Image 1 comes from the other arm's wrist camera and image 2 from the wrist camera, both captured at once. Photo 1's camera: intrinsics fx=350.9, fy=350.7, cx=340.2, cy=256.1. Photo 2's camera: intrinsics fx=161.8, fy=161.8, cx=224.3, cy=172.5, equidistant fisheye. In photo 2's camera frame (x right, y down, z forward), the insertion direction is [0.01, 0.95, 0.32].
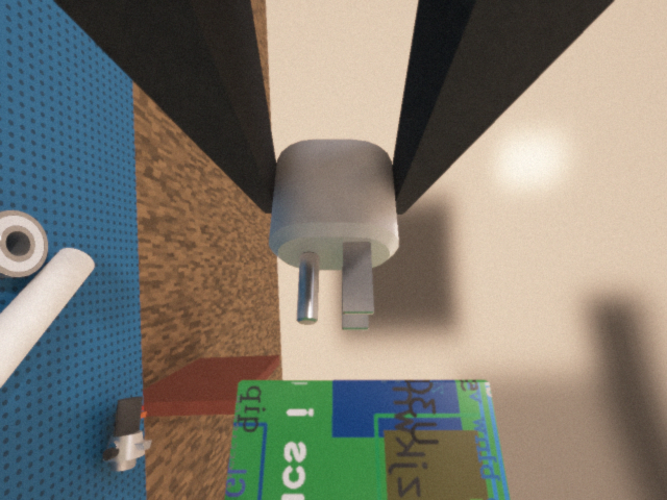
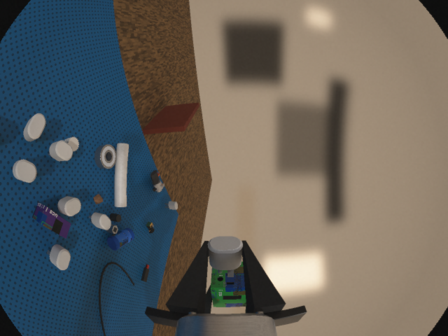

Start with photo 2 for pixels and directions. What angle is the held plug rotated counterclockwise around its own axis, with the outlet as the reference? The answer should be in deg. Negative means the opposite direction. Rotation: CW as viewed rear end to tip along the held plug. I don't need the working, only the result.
0
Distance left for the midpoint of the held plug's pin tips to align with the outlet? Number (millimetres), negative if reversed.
0.0
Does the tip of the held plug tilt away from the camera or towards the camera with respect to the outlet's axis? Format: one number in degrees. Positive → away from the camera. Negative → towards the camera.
0
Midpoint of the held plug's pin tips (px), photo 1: (333, 322)
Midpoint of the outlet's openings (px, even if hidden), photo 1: (333, 387)
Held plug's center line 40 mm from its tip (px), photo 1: (334, 178)
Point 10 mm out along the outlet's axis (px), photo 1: (333, 338)
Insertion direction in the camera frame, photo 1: [0.00, 0.90, -0.44]
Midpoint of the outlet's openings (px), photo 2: (225, 278)
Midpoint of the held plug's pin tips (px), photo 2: (225, 272)
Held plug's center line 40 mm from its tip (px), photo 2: (225, 246)
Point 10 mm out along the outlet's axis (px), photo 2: (225, 274)
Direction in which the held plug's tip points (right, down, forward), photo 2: [0.01, 0.95, 0.32]
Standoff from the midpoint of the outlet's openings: 13.5 mm
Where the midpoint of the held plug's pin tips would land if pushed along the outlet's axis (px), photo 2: (225, 278)
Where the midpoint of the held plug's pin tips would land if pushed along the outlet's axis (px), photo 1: (333, 387)
